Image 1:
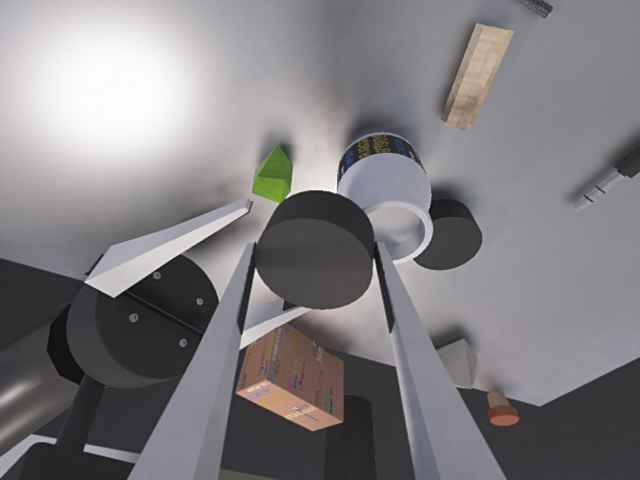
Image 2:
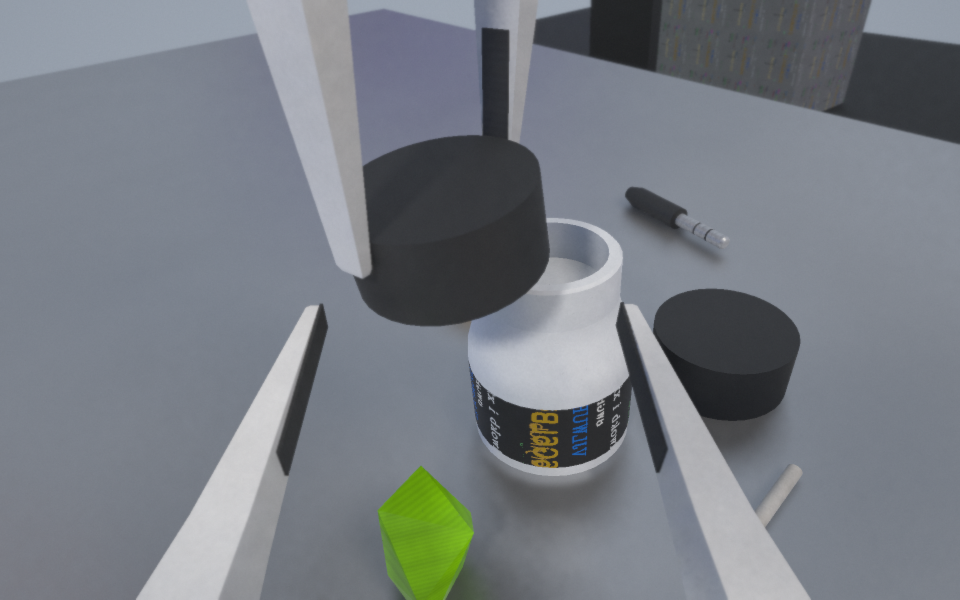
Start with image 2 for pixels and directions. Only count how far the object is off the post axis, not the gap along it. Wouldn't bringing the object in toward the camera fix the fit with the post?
No
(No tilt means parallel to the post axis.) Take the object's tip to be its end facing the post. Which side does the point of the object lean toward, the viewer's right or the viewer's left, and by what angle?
The viewer's right, 5°
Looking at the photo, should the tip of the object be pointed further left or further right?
It should be pointed further left.
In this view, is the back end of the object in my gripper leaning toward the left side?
Yes
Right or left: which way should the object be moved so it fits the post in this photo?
right
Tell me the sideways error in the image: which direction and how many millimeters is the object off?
Left, 25 mm
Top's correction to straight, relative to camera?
4° away from the camera.
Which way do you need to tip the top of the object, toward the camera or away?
away
